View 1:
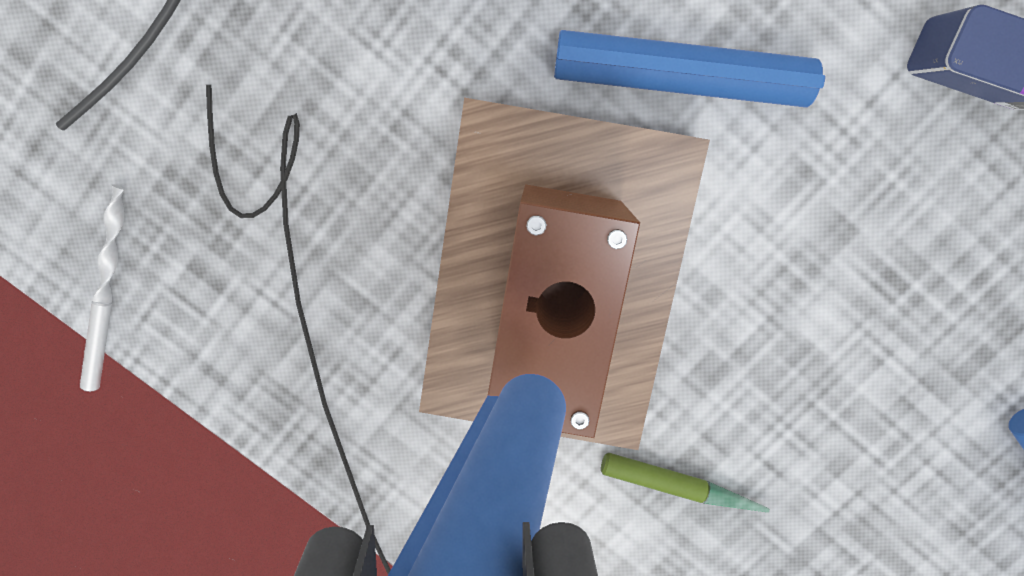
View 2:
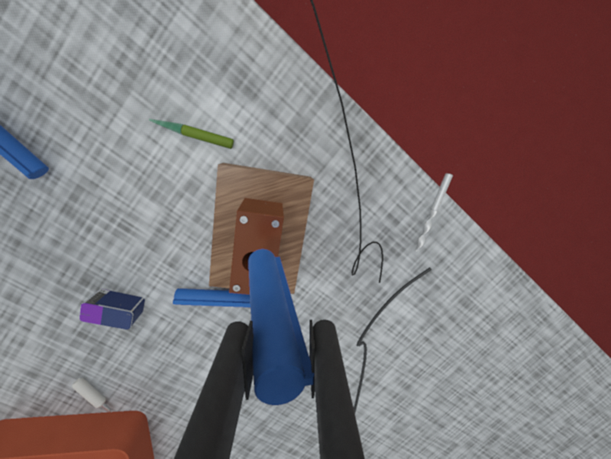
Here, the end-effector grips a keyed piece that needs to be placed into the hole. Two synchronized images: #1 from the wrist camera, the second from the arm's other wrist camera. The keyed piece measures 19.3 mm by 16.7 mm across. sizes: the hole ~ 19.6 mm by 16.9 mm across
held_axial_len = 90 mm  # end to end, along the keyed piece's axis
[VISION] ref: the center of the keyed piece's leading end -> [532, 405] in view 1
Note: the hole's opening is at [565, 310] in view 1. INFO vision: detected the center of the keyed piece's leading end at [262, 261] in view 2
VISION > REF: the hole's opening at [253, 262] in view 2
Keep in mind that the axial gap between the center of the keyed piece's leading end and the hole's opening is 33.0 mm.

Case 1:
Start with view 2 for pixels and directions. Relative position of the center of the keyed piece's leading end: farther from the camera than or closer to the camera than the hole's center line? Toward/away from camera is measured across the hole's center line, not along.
Closer

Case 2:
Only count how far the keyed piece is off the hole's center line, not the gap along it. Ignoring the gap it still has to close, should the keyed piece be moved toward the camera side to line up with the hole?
No

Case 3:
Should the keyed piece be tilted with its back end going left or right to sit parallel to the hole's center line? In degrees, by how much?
Left, 7 deg
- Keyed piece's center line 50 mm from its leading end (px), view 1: [495, 507]

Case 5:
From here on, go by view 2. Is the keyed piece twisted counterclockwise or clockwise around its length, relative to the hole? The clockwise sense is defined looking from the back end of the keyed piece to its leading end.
Counterclockwise

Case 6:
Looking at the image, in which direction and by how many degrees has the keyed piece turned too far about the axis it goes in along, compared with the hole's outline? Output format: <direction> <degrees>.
counterclockwise 10
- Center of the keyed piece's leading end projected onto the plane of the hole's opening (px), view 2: [264, 242]
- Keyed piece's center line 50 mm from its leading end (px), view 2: [269, 309]
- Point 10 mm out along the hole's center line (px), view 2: [252, 267]

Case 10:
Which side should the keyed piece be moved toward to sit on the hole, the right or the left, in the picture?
left

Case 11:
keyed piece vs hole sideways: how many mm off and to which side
5.7 mm, right
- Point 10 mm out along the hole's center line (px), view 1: [566, 320]
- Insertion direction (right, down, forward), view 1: [0.05, -0.24, 0.97]

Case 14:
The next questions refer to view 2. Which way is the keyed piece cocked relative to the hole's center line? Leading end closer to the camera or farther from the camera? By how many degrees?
Closer, 1 deg

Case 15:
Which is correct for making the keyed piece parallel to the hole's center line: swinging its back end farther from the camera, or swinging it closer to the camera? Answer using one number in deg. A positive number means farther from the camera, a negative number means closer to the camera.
-1
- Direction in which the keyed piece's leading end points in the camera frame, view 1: [0.16, -0.19, 0.97]
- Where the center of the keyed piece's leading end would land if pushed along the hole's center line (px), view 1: [534, 359]
